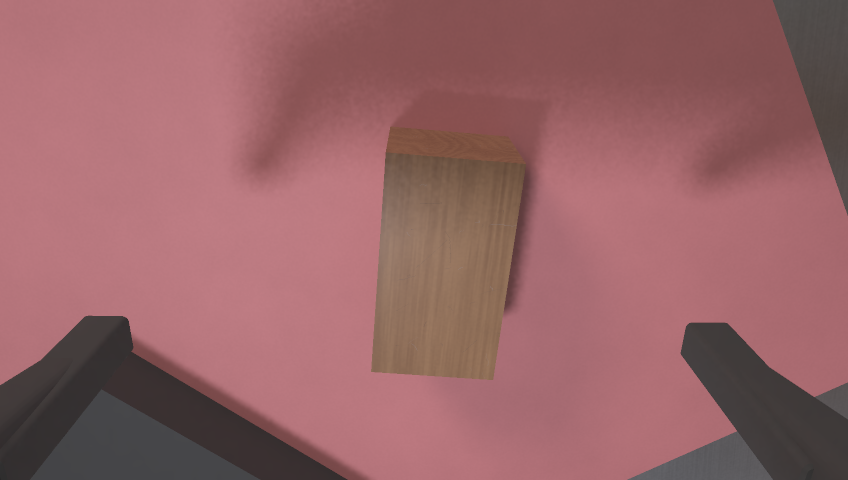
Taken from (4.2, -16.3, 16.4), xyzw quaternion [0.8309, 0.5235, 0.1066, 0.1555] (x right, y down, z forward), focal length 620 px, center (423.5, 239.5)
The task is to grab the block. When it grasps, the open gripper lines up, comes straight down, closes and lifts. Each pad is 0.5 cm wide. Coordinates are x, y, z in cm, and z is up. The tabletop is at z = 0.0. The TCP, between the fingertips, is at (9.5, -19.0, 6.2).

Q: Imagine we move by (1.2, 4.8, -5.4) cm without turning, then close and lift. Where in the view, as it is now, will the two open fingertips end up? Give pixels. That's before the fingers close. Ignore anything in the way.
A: (399, 195) and (789, 201)

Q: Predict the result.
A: A finger hits the block on the way in.
